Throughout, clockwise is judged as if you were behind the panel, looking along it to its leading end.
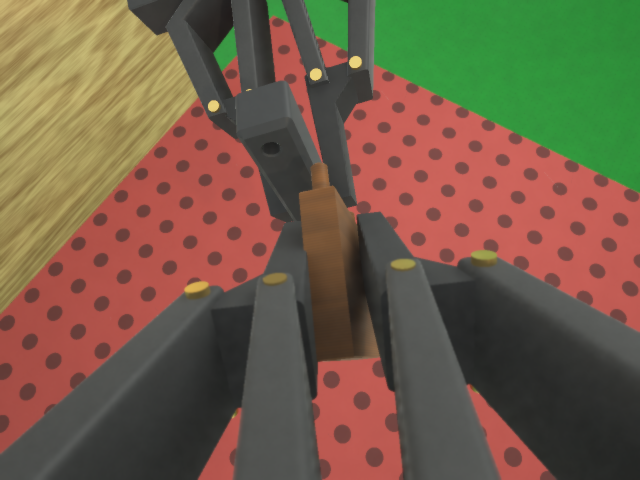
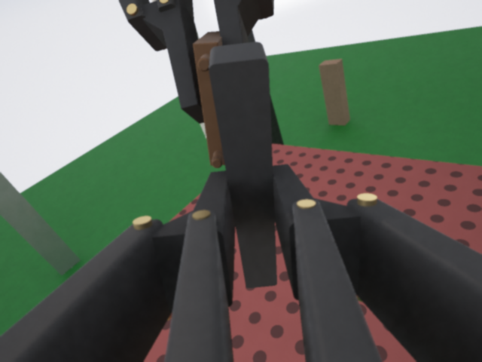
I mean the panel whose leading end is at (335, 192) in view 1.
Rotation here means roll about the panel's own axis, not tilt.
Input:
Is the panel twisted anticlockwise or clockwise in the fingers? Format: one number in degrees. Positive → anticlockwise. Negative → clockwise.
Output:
11
